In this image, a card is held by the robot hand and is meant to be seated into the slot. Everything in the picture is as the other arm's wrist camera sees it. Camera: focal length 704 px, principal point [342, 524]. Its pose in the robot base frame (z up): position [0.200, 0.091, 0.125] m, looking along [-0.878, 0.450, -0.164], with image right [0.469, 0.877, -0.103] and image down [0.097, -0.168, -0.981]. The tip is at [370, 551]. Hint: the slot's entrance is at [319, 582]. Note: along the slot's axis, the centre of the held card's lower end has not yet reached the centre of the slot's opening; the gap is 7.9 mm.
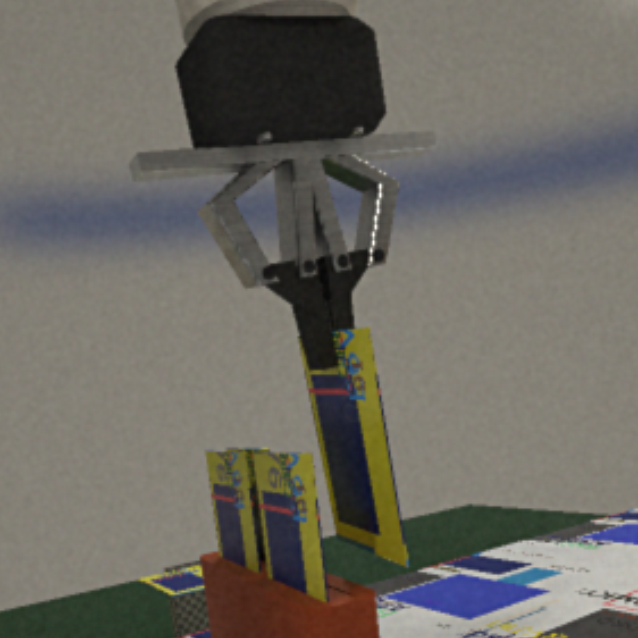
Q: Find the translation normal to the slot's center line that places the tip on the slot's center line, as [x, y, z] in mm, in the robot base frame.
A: [-0.6, -23.2, 0.0]
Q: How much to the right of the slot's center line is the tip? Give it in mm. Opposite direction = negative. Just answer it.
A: 20.9
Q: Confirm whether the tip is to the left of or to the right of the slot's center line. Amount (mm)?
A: 20.9 mm right
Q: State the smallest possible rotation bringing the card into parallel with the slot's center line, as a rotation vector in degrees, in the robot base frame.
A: [-8, -5, 0]
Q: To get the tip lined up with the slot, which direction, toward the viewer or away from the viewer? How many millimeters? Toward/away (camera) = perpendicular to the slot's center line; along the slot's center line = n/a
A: Unclear from this view: somewhere between 12.0 mm toward and 3.0 mm away. A closer look or another angle would help.
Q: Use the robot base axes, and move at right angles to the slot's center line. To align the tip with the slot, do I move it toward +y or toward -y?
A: -y
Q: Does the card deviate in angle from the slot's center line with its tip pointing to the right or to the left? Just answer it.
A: right
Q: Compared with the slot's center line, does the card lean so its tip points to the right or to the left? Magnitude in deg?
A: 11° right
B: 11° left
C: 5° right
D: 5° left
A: C
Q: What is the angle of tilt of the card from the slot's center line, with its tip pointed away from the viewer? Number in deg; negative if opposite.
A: 8
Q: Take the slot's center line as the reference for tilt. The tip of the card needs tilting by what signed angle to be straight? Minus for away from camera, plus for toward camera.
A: +8°
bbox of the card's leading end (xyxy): [338, 539, 407, 566]
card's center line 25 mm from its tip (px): [359, 492]
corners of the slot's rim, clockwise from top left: [290, 572], [293, 571], [354, 594], [351, 595]
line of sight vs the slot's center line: 76°
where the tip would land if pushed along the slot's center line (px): [372, 571]
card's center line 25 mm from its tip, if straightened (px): [364, 489]
